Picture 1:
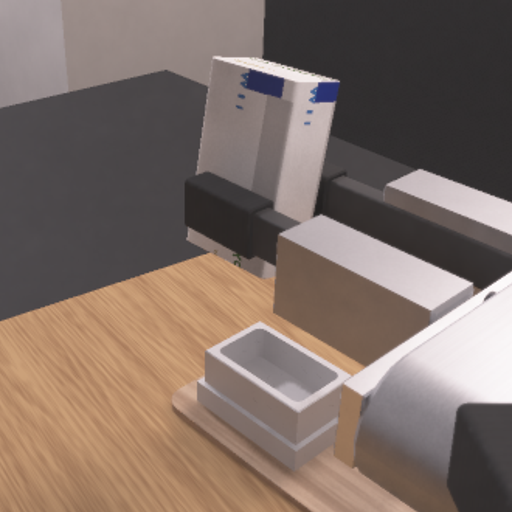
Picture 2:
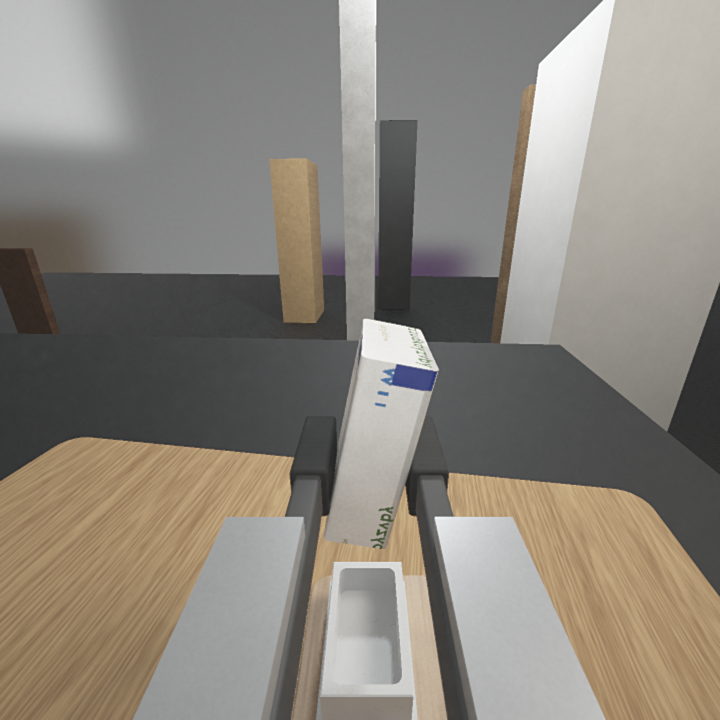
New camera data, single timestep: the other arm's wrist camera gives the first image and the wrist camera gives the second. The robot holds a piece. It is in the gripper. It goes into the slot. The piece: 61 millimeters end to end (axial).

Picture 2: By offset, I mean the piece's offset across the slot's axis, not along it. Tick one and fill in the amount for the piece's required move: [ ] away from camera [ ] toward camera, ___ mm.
Toward camera, 15 mm

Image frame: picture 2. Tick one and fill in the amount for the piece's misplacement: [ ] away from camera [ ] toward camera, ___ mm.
Away from camera, 15 mm

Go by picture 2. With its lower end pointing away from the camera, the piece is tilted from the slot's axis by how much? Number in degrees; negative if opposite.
-1

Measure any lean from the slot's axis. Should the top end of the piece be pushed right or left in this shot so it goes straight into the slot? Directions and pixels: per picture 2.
Left.

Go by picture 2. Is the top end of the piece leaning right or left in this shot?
Right.

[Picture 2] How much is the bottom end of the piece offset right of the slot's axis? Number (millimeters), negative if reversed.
-3

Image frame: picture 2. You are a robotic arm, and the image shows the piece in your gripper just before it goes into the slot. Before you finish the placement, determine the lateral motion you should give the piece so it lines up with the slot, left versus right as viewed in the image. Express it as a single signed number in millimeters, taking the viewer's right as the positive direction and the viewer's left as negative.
+3 mm

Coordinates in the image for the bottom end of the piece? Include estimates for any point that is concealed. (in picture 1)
(243, 254)

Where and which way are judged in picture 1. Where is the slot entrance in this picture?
(277, 362)

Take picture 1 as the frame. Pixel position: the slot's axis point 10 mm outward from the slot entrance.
(279, 339)

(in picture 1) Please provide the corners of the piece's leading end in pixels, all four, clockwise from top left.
(184, 239), (226, 231), (304, 269), (262, 279)

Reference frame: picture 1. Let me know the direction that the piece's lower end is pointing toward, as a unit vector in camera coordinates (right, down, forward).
[-0.14, 0.92, 0.37]

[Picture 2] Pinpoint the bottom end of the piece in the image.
(357, 501)

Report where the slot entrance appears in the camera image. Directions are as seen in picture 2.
(367, 618)

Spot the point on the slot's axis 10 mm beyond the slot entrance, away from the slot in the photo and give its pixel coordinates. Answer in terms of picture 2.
(367, 598)

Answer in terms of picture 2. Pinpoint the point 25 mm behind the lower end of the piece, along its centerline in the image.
(371, 442)

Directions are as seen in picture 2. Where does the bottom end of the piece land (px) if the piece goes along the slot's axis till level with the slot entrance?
(358, 578)

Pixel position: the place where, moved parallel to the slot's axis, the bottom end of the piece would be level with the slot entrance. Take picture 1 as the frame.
(240, 347)
